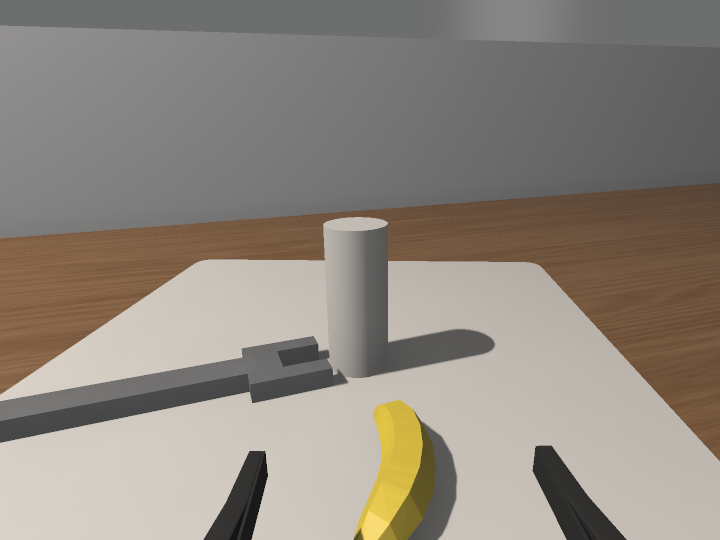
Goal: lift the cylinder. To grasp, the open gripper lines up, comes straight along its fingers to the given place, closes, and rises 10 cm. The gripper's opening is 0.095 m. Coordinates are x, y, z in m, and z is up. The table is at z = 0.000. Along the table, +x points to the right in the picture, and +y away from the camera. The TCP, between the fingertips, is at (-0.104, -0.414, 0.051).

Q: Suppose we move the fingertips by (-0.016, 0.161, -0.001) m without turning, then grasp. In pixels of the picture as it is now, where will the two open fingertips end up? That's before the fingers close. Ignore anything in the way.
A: (289, 299) and (426, 296)

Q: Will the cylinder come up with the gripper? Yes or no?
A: Yes

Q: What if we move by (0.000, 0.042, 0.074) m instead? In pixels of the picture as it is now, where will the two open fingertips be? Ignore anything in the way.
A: (271, 234) and (513, 229)

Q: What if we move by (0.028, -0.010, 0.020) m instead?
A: (343, 433) and (639, 428)

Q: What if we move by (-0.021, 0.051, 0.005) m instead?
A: (242, 376) and (449, 372)

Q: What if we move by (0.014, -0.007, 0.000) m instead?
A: (305, 476) and (583, 471)

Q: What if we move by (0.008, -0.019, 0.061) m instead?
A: (264, 330) and (609, 323)

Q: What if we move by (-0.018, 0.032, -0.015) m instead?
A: (241, 440) and (461, 435)

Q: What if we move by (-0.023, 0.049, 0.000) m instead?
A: (238, 388) and (445, 384)
